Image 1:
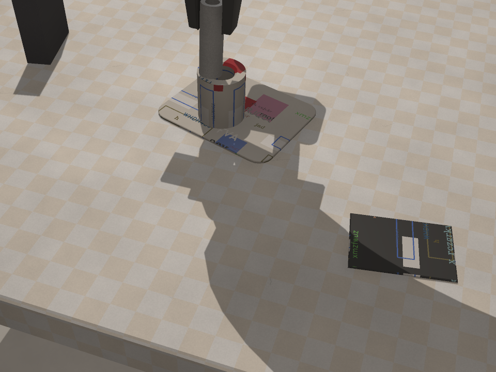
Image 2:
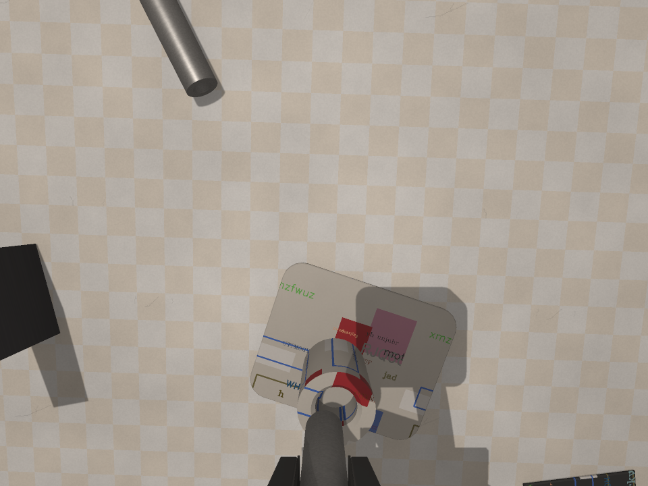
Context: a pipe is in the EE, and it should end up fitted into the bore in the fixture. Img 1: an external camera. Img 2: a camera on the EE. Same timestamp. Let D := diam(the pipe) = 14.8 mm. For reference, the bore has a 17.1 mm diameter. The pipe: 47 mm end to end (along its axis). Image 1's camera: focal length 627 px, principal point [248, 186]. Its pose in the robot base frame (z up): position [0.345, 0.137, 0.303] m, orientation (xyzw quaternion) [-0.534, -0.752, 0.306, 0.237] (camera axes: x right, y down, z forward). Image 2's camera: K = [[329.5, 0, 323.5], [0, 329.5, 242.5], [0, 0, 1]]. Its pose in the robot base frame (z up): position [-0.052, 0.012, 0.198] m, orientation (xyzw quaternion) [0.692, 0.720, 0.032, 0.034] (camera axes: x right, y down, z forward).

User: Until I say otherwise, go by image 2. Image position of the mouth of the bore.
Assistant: [336, 409]
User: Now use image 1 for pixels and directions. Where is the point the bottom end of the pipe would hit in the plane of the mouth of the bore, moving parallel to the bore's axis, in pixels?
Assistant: [210, 75]
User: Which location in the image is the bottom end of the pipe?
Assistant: [210, 73]
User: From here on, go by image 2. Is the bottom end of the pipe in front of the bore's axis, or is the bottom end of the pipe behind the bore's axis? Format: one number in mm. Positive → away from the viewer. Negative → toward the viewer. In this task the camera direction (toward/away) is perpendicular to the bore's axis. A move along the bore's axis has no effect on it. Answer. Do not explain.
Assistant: 7
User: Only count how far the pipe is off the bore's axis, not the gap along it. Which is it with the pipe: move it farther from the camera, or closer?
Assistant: Move it closer to the camera, 7 mm.
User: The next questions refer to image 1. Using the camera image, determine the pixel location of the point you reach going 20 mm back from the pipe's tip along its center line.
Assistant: [211, 44]
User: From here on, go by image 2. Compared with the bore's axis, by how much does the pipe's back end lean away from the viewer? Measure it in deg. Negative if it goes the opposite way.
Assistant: -5
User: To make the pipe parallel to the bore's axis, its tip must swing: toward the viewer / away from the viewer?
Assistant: Toward
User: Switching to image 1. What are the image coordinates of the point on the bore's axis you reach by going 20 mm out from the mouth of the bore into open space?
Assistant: [221, 43]
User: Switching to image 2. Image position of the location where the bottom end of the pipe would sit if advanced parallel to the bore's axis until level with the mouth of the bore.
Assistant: [324, 426]
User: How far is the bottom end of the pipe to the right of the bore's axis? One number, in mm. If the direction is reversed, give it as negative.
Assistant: -5
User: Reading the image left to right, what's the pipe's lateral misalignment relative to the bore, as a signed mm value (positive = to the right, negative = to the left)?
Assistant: -5 mm
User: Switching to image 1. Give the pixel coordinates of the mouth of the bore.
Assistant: [221, 70]
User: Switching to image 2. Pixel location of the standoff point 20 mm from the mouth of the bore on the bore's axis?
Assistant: [338, 444]
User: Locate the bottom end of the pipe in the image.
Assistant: [324, 428]
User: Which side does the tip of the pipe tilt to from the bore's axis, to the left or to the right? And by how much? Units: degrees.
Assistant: 0°
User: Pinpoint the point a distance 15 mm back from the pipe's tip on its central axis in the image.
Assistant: [324, 452]
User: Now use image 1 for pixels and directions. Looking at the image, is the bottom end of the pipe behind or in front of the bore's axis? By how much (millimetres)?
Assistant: 5 mm in front
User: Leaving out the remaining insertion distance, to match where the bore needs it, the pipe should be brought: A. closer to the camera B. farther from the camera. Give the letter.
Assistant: B
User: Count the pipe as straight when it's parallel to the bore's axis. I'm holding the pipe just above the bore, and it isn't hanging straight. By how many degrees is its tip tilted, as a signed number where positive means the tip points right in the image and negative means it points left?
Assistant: -2°
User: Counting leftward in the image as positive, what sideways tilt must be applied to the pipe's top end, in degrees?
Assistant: 2°
